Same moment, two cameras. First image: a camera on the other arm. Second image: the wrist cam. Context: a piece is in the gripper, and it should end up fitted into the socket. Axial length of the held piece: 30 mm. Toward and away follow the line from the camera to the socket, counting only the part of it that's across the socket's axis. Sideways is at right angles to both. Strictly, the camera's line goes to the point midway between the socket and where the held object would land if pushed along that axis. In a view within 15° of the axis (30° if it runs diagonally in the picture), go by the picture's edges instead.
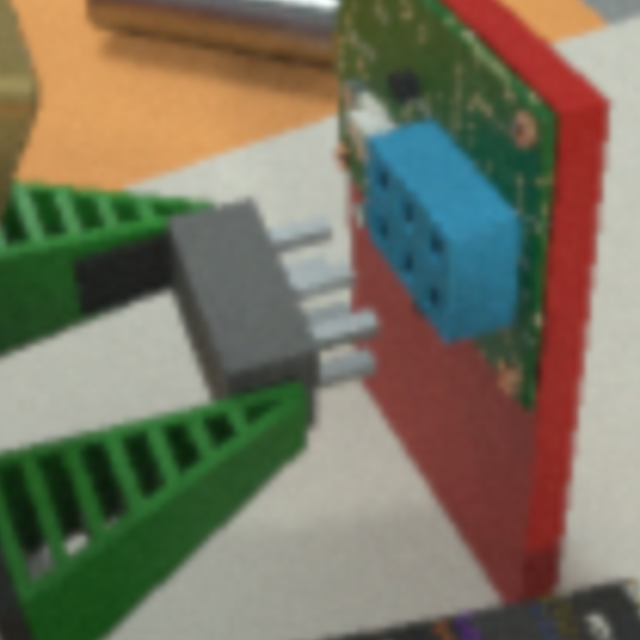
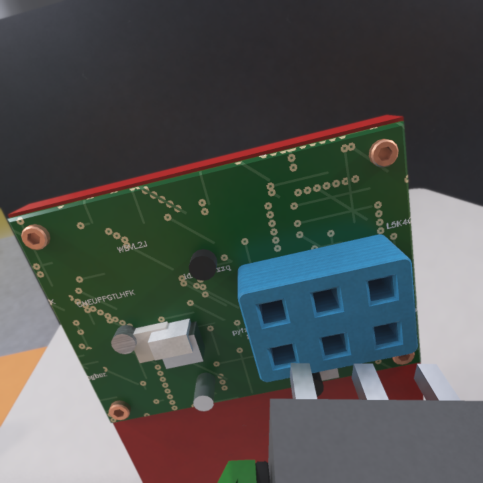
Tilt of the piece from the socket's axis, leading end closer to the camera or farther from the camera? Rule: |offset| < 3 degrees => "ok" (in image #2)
ok
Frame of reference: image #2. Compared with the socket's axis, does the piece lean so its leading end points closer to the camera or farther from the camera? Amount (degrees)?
closer, 1 degree
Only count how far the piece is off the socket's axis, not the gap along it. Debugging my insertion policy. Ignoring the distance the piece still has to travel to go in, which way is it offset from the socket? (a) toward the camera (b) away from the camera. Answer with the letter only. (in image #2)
b
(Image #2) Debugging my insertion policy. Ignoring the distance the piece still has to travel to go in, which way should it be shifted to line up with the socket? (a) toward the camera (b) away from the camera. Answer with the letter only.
a
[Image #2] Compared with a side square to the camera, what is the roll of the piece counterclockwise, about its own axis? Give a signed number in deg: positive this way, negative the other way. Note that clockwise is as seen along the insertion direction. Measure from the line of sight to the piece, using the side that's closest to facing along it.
-21
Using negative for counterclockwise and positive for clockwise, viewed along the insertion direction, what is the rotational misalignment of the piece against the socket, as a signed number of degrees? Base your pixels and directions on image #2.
+13°
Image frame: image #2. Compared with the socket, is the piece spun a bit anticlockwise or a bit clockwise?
clockwise
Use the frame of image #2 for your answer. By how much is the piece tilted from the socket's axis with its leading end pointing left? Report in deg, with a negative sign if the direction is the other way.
-3
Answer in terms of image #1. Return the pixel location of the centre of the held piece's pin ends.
x=349, y=294
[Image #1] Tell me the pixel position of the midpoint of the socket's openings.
x=405, y=238
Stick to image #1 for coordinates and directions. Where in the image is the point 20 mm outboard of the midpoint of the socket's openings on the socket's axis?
x=306, y=265
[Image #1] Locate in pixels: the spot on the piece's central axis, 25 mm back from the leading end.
x=223, y=328
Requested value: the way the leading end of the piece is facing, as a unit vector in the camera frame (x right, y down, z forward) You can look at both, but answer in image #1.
[0.93, -0.25, 0.27]
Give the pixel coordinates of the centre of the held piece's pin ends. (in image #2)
x=358, y=394
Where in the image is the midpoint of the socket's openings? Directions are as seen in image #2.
x=331, y=324
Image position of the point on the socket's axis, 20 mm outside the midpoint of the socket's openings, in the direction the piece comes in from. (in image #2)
x=359, y=393
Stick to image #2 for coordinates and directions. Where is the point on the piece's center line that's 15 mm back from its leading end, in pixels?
x=384, y=467
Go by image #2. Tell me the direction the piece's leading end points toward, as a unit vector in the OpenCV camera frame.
[0.02, -0.39, 0.92]
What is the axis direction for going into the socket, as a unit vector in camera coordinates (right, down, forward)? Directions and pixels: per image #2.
[-0.01, -0.37, 0.93]
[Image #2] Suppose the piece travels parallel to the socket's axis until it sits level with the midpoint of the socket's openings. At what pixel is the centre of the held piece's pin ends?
x=341, y=354
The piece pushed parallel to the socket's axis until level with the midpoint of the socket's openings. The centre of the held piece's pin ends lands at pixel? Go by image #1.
x=408, y=277
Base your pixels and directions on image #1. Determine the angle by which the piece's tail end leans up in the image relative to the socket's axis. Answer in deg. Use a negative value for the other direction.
1
